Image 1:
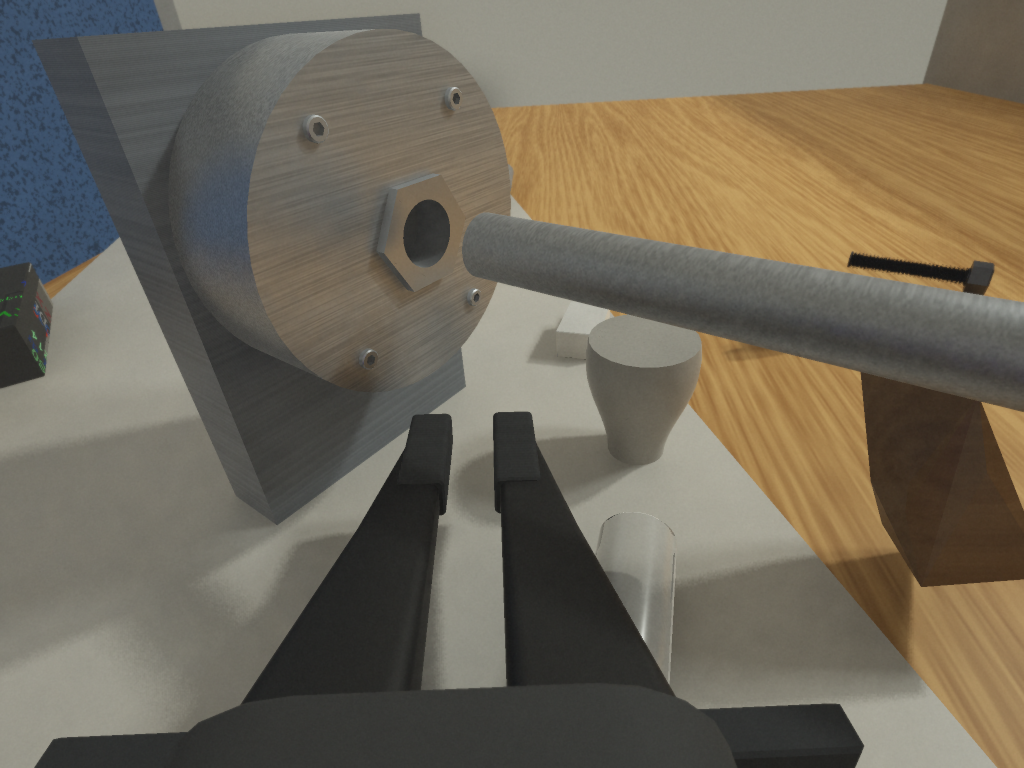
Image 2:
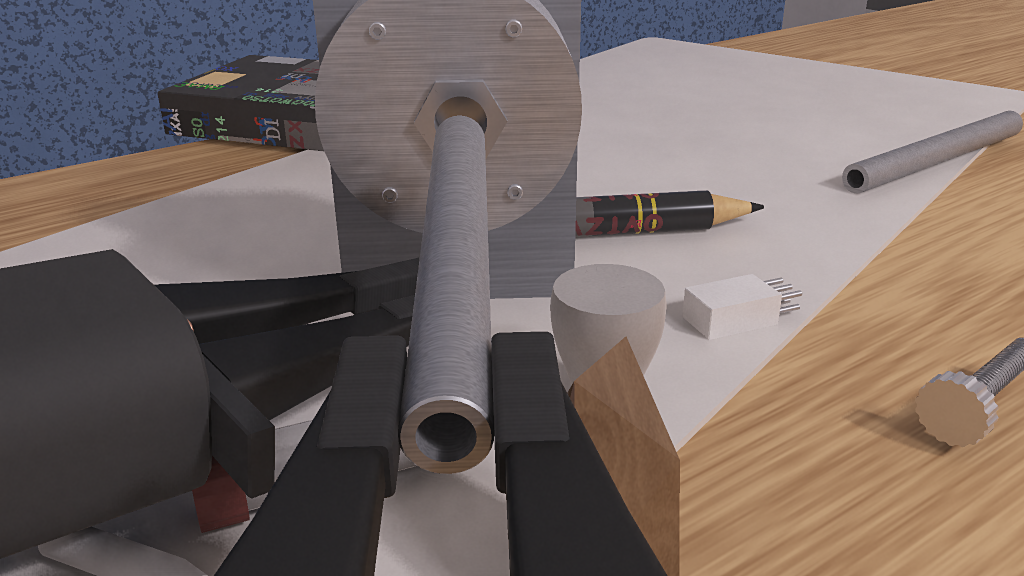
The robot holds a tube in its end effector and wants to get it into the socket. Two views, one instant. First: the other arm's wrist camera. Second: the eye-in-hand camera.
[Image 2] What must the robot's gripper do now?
It's lined up and straight, so slide it straight in.
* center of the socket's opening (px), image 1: (427, 234)
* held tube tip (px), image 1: (483, 245)
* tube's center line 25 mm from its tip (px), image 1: (586, 266)
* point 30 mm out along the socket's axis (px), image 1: (537, 257)
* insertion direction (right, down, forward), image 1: [-0.80, -0.29, 0.52]
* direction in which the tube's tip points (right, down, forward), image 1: [-0.80, -0.29, 0.52]
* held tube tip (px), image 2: (459, 140)
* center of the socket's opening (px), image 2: (460, 122)
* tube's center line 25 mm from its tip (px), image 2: (458, 172)
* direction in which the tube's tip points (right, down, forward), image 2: [-0.04, -0.46, 0.89]
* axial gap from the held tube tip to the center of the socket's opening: 16.1 mm
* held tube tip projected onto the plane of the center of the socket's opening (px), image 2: (460, 122)
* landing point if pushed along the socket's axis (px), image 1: (427, 233)
